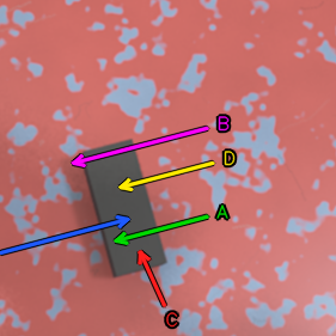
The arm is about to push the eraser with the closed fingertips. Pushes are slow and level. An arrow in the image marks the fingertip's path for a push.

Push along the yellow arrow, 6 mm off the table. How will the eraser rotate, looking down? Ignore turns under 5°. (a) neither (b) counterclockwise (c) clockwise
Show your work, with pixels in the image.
The push goes from (212, 163) to (120, 187).
In the image, it goes mostly left.
The center of mass is at (122, 209).
The push's line passes above the center of mass.
Pushing left, above the center of mass, turns it counterclockwise.
Answer: b
